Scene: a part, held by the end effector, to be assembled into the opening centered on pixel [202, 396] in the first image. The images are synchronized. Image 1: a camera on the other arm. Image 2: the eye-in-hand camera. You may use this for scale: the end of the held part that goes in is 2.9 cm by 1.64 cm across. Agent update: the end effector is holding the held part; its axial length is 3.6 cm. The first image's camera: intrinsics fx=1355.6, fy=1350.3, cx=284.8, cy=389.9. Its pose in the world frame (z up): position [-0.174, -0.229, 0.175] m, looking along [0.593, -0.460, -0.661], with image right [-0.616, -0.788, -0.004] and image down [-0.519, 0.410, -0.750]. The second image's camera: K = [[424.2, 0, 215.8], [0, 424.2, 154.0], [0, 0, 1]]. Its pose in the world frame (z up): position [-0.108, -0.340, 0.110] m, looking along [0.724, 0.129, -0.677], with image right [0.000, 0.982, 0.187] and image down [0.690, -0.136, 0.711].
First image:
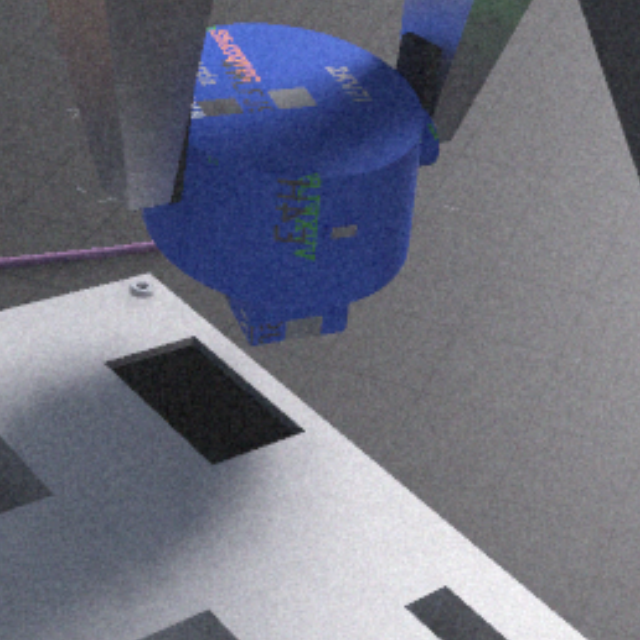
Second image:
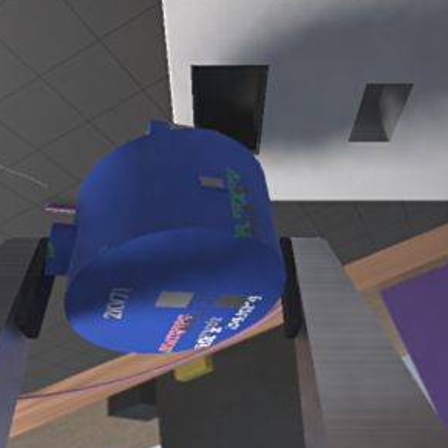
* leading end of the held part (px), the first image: (268, 290)
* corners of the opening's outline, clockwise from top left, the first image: (111, 363), (193, 339), (297, 429), (213, 460)
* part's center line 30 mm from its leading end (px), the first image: (280, 131)
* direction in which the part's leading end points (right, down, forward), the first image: [-0.07, 0.77, 0.63]
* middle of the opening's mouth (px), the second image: (228, 114)
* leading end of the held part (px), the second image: (170, 165)
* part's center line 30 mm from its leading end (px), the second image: (174, 273)
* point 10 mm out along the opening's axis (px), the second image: (229, 141)
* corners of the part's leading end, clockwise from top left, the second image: (151, 119), (216, 130), (185, 203), (128, 196)
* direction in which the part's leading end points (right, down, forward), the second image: [-0.11, -0.71, 0.70]
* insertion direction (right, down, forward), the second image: [0.00, -0.72, 0.69]
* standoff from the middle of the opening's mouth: 14.3 mm
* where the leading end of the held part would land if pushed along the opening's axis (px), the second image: (173, 126)
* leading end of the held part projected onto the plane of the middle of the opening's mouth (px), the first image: (257, 360)
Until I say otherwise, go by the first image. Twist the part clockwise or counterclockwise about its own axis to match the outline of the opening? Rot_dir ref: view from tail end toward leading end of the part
counterclockwise
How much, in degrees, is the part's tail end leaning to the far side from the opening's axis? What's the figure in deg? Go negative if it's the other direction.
-5
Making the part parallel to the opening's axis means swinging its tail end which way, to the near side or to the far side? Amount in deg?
far side, 5°
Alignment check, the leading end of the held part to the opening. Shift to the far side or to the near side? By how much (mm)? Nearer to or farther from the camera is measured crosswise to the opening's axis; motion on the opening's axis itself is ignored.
near side, 13.0 mm
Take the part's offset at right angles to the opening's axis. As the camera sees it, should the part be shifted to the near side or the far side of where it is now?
the near side
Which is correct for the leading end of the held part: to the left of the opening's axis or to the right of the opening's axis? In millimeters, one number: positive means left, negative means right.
-8.3
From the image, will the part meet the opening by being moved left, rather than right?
Yes
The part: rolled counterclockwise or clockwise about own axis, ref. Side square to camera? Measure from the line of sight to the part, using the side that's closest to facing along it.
counterclockwise
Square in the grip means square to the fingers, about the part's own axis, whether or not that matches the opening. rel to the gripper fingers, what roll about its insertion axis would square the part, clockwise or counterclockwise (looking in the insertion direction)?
counterclockwise
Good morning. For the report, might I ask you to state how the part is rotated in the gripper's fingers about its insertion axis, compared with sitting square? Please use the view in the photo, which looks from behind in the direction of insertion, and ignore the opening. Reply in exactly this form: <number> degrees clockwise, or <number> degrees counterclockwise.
19 degrees clockwise
